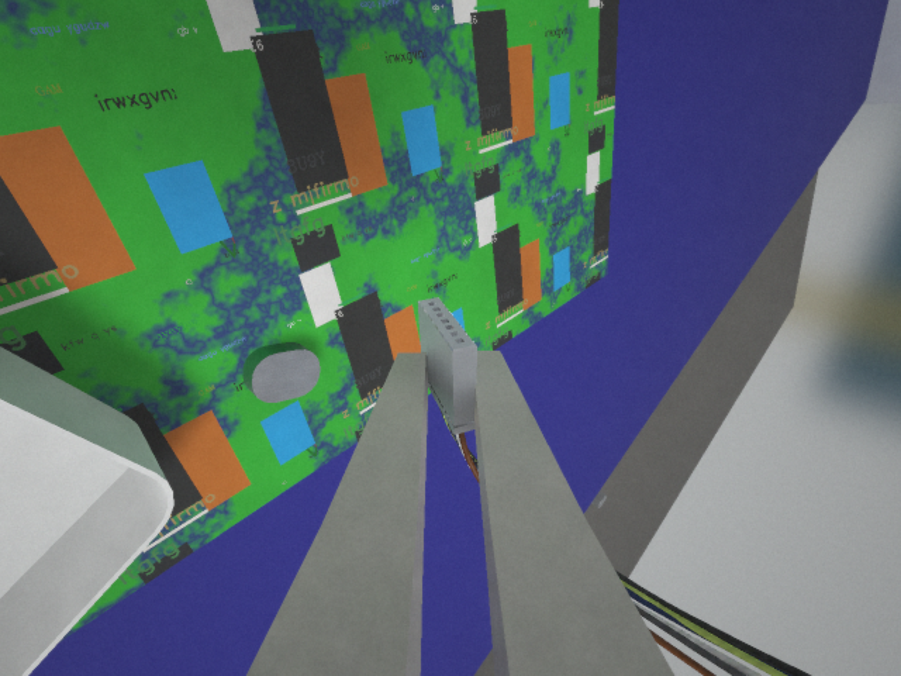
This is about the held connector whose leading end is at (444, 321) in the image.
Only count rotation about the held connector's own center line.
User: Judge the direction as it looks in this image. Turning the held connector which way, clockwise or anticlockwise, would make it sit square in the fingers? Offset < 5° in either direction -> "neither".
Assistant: clockwise

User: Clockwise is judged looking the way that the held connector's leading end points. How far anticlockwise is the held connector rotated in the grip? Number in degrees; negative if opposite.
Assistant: -20

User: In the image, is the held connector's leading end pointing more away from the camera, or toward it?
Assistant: toward
